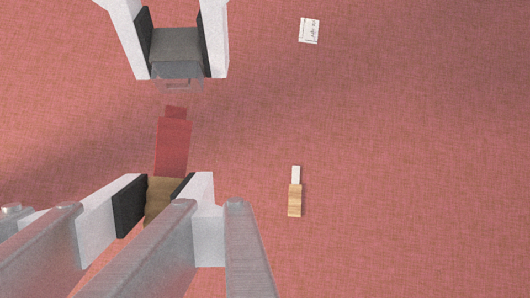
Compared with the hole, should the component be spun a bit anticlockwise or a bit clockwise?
anticlockwise
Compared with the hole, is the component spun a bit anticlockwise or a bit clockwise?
clockwise
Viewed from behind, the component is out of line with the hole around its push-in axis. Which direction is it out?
Clockwise
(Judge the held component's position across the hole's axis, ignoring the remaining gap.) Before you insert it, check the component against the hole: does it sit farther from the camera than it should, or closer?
Closer
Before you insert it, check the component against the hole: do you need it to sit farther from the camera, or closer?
Farther
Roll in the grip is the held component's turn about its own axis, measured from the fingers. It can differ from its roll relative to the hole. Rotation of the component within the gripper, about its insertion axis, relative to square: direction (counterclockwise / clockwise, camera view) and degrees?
clockwise, 22°
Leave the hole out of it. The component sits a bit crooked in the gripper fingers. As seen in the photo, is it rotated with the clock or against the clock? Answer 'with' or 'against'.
with
